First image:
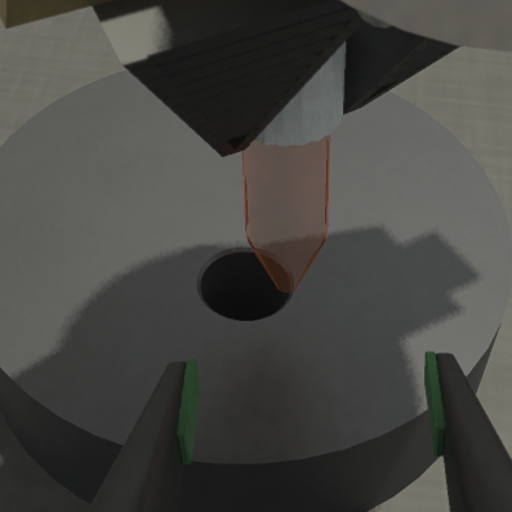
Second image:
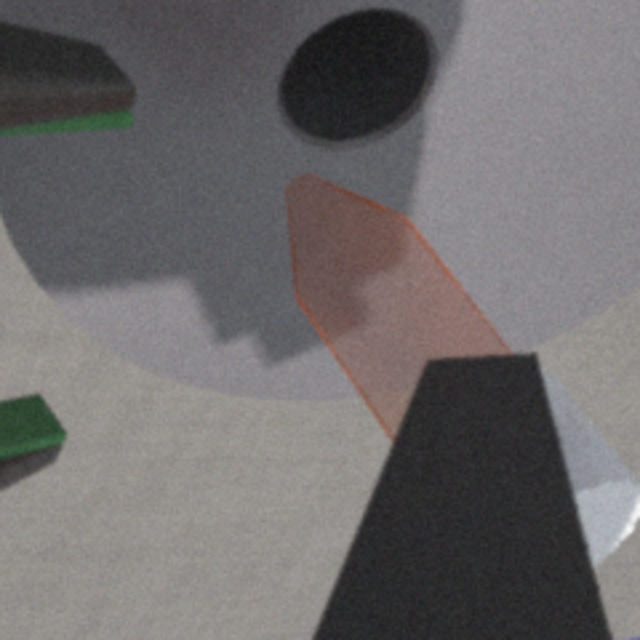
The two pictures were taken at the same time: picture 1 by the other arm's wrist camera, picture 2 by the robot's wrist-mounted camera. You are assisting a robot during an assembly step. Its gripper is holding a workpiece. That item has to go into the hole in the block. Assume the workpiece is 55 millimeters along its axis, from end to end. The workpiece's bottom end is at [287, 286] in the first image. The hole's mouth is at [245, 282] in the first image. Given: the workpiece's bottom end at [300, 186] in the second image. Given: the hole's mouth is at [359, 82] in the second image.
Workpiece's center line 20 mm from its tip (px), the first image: [286, 205]
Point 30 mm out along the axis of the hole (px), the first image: [248, 177]
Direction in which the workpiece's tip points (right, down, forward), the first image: [-0.02, 0.72, 0.70]
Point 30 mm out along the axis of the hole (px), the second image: [460, 260]
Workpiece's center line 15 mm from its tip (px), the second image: [362, 272]
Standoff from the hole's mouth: 9.4 mm
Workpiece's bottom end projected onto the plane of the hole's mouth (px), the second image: [274, 133]
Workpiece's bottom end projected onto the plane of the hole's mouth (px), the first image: [284, 315]
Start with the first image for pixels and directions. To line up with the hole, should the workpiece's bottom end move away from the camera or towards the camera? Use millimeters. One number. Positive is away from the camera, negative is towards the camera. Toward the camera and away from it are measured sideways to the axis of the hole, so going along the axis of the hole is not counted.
8.3
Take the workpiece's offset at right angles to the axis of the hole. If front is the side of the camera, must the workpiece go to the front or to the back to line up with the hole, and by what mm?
To the back, 8.3 mm.
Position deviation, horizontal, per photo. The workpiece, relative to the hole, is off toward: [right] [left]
Right
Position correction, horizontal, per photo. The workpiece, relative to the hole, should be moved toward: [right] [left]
Left
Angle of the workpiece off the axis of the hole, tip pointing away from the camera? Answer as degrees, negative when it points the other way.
-7
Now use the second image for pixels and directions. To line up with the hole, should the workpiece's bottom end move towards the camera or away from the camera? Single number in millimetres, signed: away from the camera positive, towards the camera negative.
-0.8
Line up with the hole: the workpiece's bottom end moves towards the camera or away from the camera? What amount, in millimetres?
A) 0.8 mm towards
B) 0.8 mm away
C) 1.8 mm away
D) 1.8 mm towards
A
